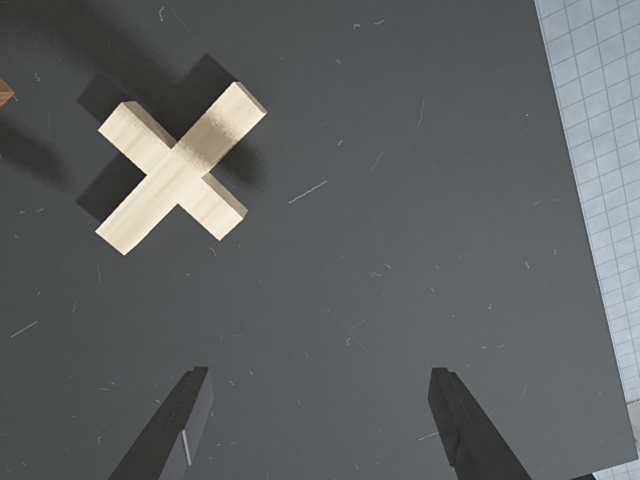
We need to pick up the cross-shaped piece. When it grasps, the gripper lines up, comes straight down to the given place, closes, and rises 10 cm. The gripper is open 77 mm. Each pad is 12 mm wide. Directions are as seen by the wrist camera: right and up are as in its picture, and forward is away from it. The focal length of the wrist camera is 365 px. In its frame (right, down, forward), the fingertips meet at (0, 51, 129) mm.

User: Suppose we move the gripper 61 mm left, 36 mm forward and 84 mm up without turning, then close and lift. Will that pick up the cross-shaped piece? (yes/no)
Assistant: yes
